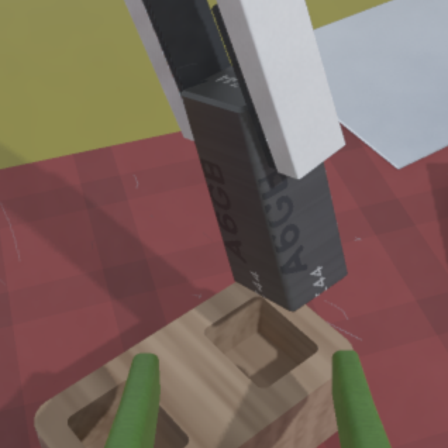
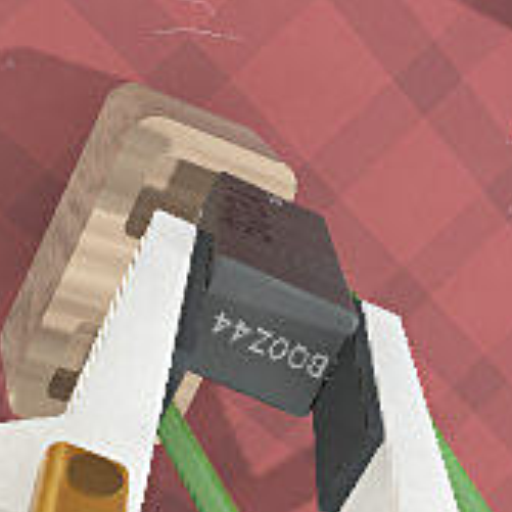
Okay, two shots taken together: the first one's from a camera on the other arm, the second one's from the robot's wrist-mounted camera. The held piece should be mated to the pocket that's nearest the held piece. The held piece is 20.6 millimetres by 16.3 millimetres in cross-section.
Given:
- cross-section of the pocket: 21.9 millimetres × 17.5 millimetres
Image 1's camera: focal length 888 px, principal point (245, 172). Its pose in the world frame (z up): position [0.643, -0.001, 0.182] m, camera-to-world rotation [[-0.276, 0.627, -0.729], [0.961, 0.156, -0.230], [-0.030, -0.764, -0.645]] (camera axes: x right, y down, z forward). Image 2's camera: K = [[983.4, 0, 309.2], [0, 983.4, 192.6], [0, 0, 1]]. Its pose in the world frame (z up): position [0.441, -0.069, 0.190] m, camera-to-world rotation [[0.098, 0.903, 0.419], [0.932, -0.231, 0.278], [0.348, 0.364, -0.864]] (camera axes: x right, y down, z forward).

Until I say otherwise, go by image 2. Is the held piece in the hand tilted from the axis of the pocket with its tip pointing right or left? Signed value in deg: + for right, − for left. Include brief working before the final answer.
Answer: Tip at (254, 234)
30 mm back along its center line: (259, 297)
If it were straight, that would be at (315, 316)
The difference has a component of 53.4 px left
At about 6.63 px/mm, that's 53.4 / 6.63 = 8.1 mm
Its tail end leans asin(8.1 / 30) = 16° that way, so its tip points right
=> 16

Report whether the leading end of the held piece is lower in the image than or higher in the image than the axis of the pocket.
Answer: higher

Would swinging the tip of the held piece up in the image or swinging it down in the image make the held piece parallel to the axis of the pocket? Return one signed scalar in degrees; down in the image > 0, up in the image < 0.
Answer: -8
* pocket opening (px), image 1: (260, 340)
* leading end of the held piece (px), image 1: (290, 279)
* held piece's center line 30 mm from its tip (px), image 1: (259, 155)
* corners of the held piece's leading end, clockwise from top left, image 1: (237, 281), (287, 249), (345, 276), (293, 312)
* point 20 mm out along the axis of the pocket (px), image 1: (258, 279)
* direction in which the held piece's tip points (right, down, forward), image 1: [0.23, 0.87, 0.44]
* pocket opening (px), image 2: (192, 210)
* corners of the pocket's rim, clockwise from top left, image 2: (159, 150), (261, 188), (222, 266), (120, 233)
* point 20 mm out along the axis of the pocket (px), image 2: (220, 254)
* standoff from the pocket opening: 19.7 mm
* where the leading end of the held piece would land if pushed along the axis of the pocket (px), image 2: (223, 192)
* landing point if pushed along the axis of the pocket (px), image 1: (290, 338)
